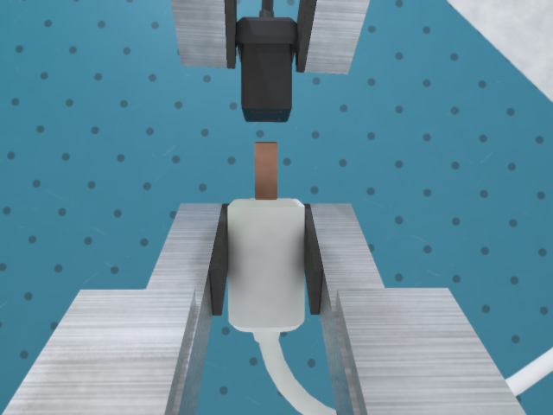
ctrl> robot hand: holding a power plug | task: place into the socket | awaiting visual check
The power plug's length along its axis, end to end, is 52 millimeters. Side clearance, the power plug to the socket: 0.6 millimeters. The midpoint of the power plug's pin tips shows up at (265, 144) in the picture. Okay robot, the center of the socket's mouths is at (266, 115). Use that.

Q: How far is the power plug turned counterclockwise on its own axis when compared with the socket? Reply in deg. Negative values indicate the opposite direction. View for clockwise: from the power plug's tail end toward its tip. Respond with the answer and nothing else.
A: 0
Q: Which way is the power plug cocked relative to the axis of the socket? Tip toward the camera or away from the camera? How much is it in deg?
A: 0 degrees
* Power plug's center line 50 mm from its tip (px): (266, 312)
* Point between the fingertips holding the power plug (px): (266, 222)
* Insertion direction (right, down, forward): [0.00, -1.00, -0.04]
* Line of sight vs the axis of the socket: 79 degrees
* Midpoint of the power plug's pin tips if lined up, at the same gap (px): (266, 144)
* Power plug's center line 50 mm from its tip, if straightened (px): (265, 312)
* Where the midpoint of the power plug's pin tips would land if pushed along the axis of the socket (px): (265, 115)
